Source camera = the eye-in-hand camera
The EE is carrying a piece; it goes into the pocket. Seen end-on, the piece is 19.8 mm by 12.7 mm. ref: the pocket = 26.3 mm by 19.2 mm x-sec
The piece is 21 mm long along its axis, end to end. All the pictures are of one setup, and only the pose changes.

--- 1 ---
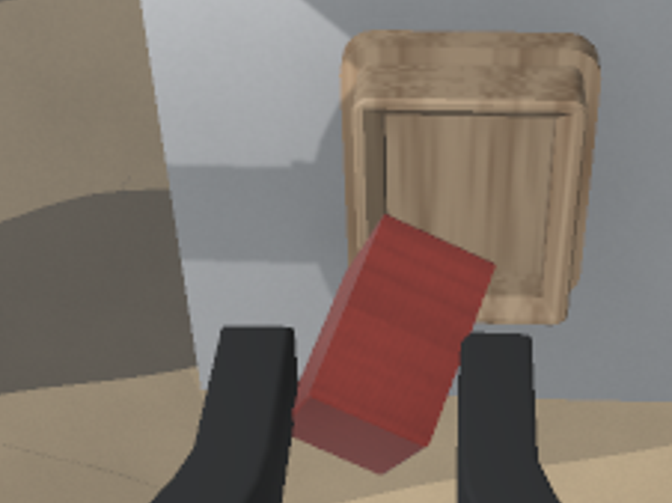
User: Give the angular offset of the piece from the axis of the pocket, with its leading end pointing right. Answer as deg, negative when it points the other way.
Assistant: 18.0
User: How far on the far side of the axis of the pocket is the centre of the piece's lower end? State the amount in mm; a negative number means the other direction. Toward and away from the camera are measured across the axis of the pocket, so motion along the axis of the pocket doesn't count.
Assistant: -1
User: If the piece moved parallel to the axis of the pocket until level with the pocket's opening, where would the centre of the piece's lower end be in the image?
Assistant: x=420, y=214

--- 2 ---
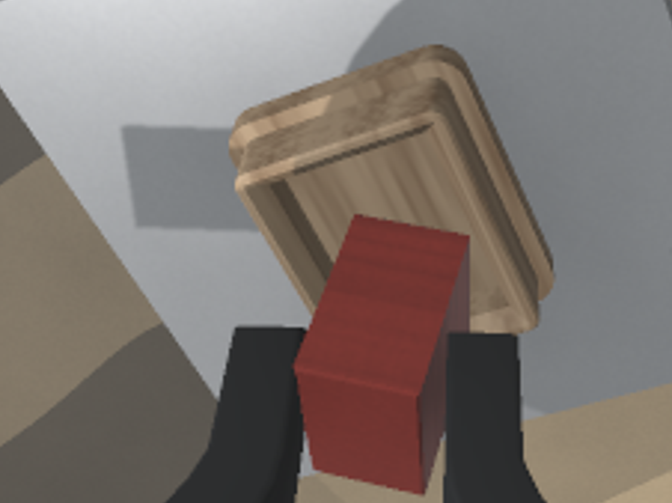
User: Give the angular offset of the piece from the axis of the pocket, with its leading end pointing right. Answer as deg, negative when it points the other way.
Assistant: 11.4
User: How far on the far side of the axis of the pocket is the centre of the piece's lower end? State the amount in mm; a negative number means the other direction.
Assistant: -1
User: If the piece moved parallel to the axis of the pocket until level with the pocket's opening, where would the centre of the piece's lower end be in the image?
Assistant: x=417, y=252

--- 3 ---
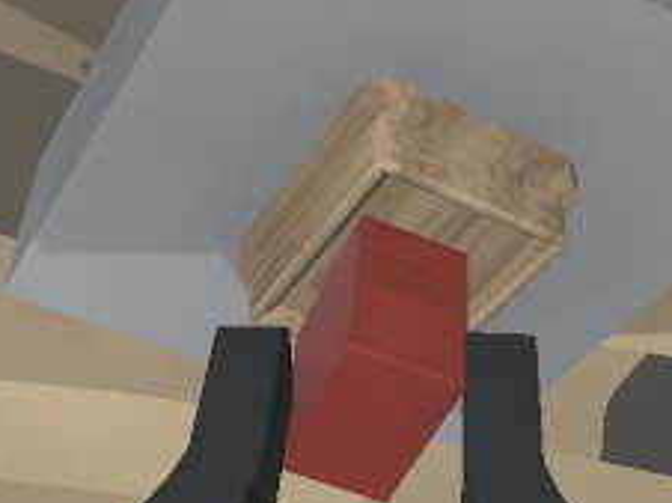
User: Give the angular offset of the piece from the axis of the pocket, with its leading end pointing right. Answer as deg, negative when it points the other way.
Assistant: 2.6
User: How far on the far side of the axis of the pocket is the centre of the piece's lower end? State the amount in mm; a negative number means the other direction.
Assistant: -3
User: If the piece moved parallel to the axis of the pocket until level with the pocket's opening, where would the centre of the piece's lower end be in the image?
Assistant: x=380, y=266

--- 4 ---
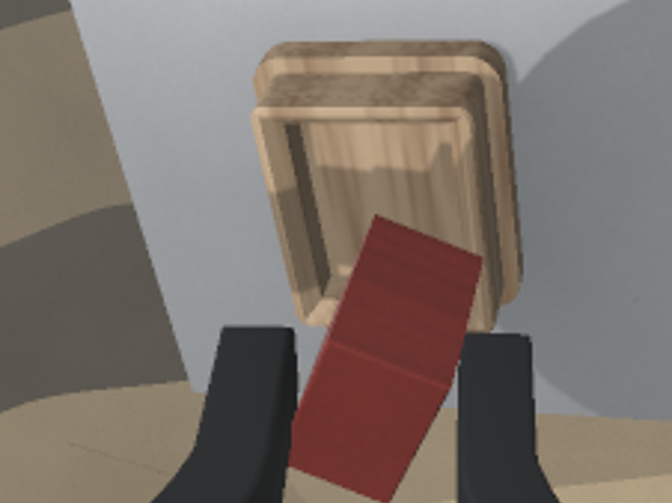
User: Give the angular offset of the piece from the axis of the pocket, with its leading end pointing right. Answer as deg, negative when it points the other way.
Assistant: 0.0
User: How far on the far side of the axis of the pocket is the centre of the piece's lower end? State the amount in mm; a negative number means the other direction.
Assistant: 1
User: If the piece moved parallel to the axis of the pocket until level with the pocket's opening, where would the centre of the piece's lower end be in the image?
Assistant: x=416, y=250

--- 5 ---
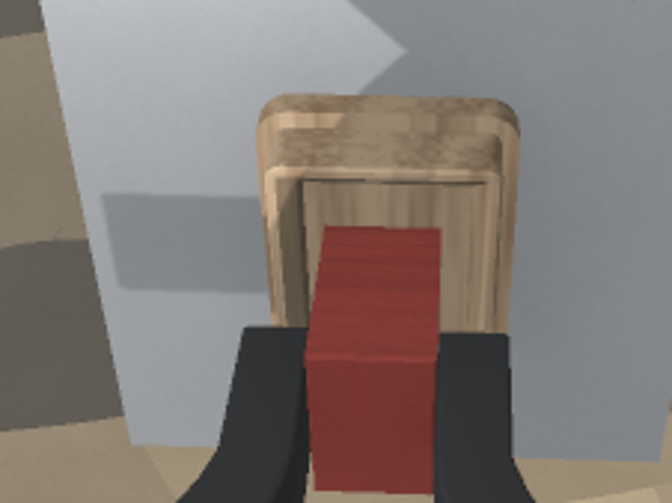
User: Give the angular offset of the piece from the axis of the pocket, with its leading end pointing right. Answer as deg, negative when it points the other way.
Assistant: 0.0
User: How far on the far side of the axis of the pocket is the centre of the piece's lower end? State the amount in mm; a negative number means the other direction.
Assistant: 0
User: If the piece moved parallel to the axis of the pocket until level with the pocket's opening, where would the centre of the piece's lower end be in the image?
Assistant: x=384, y=287

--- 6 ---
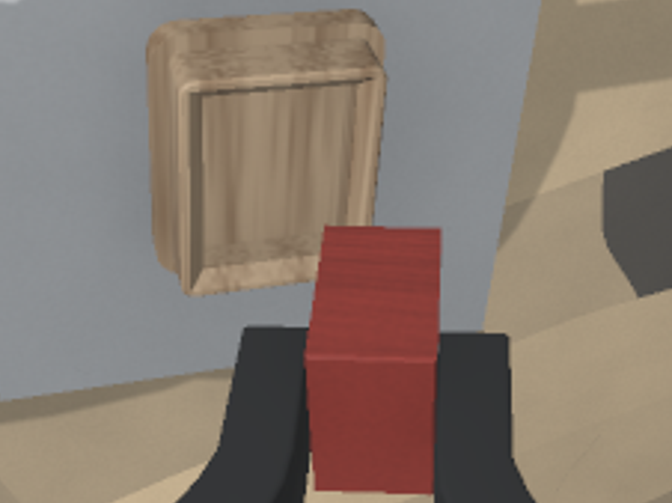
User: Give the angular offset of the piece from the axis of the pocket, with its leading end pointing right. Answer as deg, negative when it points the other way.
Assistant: 19.3
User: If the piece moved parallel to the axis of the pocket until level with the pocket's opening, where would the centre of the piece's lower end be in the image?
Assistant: x=330, y=177

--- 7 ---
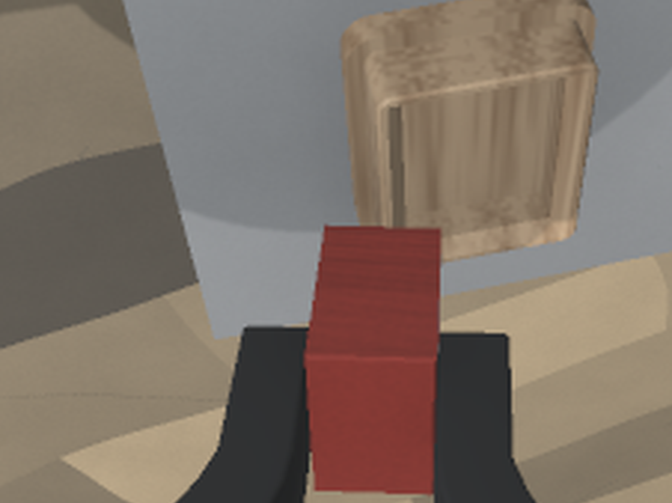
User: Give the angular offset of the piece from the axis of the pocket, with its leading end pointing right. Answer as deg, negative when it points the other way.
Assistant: 11.4
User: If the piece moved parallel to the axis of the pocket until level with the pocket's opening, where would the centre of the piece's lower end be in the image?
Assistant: x=361, y=202

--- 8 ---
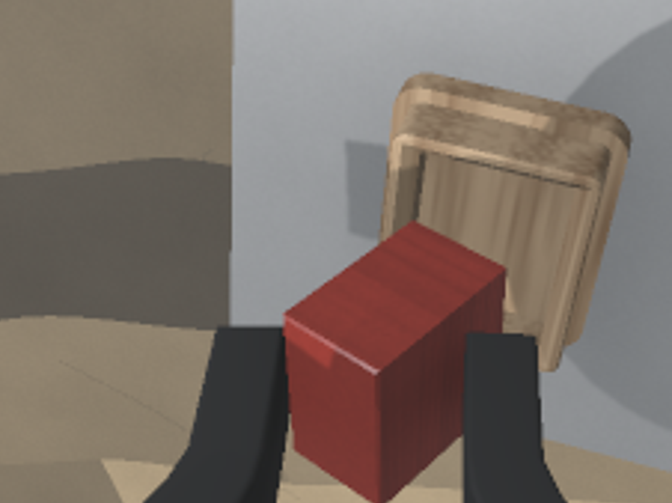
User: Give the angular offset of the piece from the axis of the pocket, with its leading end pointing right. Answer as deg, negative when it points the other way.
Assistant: 24.8
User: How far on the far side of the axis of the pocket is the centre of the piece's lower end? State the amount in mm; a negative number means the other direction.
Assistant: -7
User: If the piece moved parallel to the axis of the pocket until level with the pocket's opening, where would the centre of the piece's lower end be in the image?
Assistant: x=490, y=218
